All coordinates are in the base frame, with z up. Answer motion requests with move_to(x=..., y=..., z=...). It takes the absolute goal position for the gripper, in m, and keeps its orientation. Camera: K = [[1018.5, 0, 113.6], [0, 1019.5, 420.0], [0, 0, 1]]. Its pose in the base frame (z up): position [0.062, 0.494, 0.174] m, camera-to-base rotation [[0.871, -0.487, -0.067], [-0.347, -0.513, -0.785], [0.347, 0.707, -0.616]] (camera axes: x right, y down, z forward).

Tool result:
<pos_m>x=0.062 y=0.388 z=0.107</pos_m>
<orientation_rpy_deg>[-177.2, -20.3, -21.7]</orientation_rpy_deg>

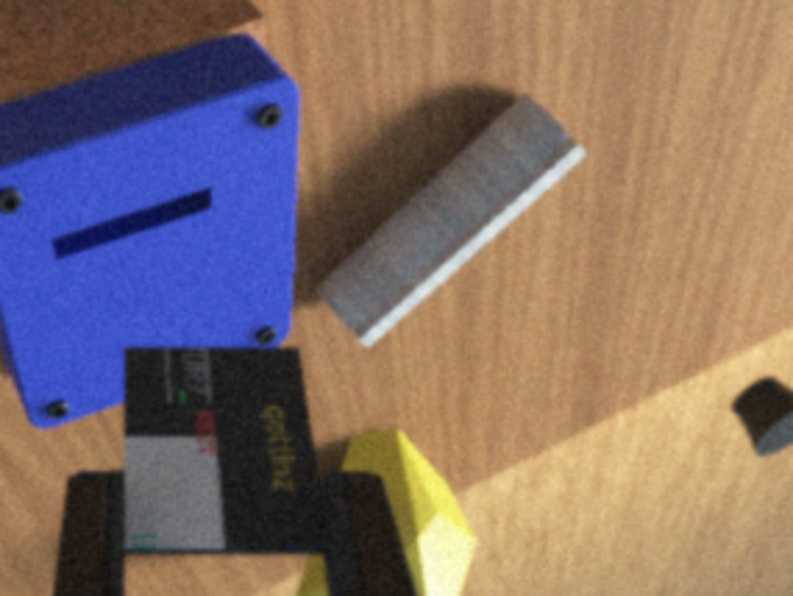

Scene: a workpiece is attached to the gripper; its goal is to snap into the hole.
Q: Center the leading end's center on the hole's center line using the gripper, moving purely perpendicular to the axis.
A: move_to(x=0.062, y=0.388, z=0.107)
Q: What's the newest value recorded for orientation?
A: [-177.2, -20.3, -21.7]
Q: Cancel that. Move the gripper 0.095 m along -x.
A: move_to(x=-0.033, y=0.388, z=0.107)
